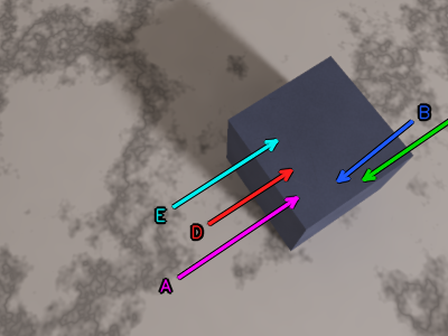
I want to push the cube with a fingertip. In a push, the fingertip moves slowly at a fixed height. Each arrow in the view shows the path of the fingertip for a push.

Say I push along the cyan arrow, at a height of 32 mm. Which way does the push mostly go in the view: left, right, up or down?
right

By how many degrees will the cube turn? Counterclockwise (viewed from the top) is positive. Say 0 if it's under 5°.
-23
